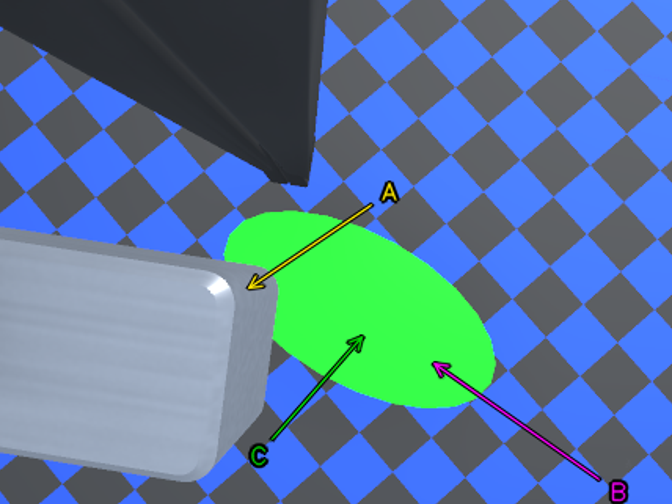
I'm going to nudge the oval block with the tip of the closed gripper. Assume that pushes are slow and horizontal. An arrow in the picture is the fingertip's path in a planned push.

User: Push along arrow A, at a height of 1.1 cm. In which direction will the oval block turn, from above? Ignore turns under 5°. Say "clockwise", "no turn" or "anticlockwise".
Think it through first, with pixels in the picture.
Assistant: The push goes from (371, 205) to (249, 287).
In the picture, it goes mostly left.
The center of mass is at (361, 311).
The push's line passes above the center of mass.
Pushing left, above the center of mass, turns it counterclockwise.
Answer: anticlockwise
